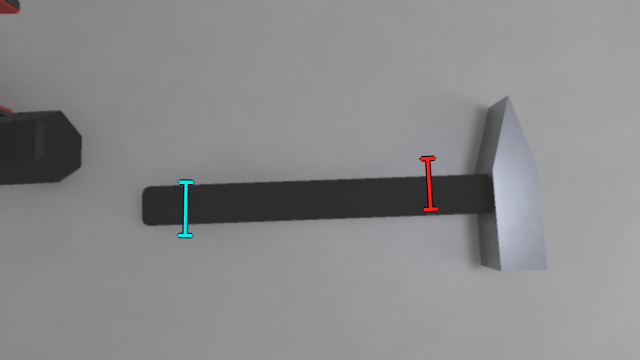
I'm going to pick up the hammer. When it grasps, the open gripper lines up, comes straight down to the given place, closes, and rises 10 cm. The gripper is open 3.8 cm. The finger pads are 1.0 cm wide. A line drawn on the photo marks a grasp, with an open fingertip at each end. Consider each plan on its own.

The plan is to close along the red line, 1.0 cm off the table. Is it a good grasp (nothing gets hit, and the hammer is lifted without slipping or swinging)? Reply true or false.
false

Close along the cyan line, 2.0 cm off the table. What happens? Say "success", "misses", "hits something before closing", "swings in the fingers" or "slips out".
swings in the fingers

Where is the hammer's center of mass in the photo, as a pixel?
[483, 199]
